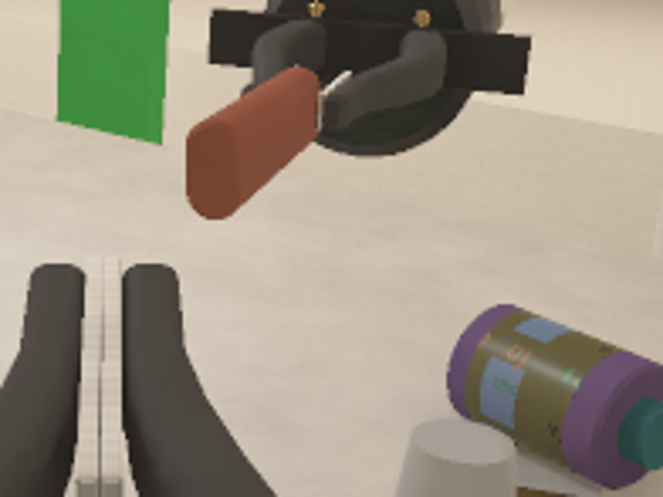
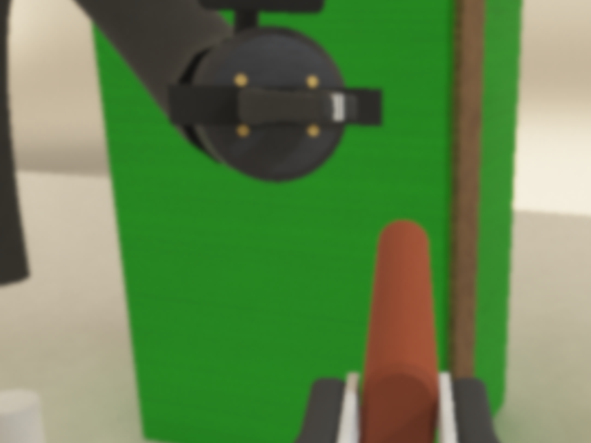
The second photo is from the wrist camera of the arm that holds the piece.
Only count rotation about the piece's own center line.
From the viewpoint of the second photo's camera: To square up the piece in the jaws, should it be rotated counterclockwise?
Yes
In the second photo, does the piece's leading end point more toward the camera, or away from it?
Away
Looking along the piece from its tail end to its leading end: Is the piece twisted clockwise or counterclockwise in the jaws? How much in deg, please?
Clockwise, 4.9°
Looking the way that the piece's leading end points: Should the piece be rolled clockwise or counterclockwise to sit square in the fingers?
Counterclockwise
